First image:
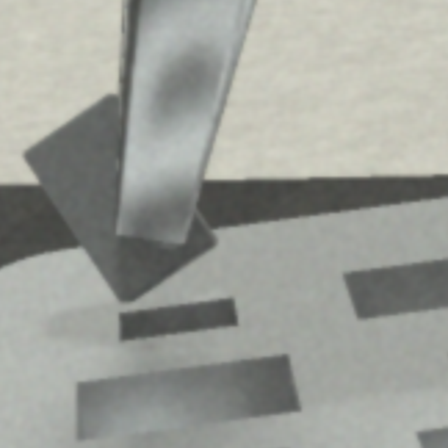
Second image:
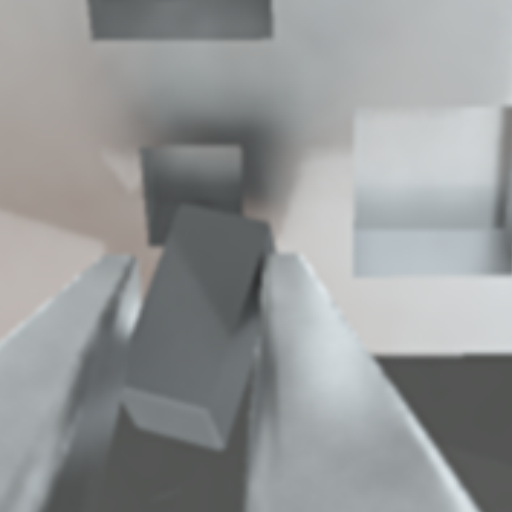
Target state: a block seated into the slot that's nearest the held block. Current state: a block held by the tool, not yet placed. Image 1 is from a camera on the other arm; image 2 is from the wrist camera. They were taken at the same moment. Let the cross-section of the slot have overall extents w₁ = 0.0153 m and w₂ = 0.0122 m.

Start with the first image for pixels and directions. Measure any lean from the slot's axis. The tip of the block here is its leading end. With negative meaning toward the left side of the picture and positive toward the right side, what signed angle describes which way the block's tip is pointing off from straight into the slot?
+26°

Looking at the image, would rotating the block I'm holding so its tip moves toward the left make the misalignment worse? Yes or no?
No

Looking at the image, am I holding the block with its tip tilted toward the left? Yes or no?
No

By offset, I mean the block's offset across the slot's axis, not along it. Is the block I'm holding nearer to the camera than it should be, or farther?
It's nearer than it should be.

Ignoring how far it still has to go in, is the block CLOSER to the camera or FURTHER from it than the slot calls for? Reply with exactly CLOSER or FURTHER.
CLOSER

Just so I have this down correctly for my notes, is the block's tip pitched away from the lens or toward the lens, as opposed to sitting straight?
Toward

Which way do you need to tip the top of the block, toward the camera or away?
toward
